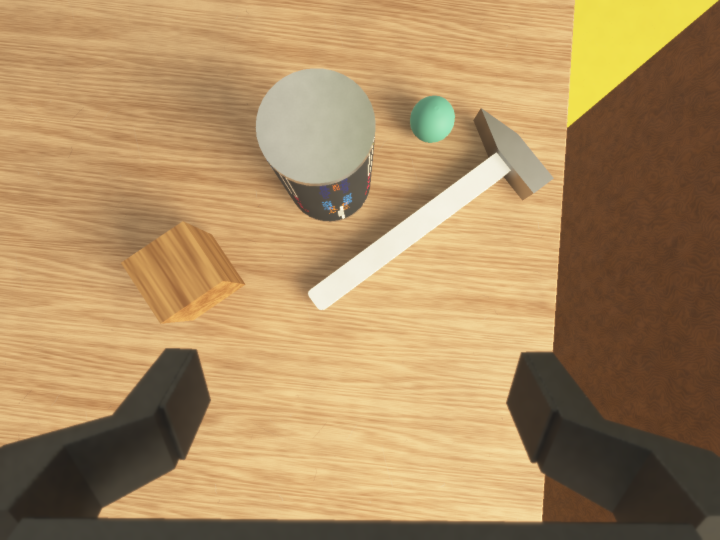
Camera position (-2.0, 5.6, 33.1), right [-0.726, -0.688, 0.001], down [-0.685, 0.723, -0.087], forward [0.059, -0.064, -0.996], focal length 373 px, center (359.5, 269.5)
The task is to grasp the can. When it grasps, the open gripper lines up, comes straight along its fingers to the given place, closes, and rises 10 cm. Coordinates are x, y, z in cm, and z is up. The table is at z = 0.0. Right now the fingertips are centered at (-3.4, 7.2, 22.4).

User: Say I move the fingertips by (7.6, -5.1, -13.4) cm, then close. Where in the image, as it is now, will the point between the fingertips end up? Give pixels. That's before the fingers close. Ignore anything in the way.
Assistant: (329, 198)

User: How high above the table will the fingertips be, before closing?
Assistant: 9.0 cm

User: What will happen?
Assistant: It slips out as the fingers close.
